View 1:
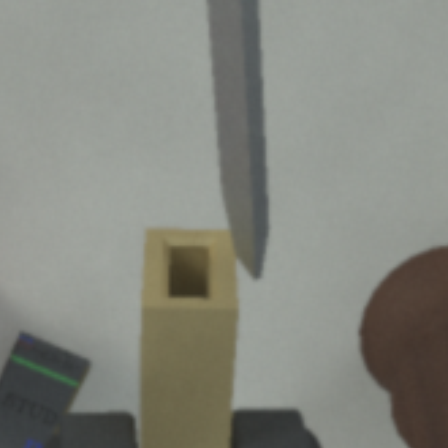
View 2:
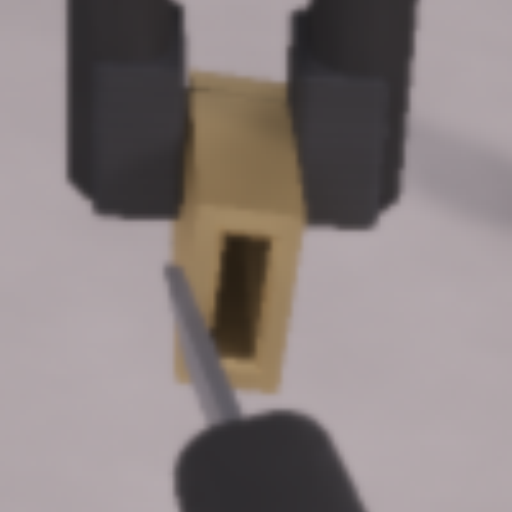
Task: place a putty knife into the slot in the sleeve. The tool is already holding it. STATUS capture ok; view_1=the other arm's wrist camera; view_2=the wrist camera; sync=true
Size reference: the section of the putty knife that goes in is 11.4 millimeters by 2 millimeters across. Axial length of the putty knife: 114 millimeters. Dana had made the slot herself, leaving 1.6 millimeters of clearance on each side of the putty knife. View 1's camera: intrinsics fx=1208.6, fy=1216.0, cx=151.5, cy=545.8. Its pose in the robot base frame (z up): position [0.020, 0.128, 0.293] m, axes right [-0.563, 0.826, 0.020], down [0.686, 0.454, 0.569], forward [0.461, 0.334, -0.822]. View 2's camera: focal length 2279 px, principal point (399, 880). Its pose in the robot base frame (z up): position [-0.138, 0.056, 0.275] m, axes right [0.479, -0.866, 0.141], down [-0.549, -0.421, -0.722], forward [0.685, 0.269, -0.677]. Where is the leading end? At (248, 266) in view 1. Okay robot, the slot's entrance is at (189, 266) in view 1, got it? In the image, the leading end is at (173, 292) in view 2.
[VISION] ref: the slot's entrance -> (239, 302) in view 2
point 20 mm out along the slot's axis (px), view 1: (195, 109)
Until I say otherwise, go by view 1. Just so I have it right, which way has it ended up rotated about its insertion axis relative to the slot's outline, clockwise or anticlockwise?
Anticlockwise
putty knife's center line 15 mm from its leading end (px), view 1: (241, 156)
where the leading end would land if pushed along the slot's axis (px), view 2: (173, 291)
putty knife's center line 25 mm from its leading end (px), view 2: (208, 380)
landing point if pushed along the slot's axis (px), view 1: (248, 269)
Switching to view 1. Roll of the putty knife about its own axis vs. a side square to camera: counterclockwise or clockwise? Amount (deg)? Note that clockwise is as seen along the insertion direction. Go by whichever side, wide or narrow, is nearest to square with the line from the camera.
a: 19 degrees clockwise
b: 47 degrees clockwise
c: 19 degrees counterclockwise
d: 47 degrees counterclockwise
c
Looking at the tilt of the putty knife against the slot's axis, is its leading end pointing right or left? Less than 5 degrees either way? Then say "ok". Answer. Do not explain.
right
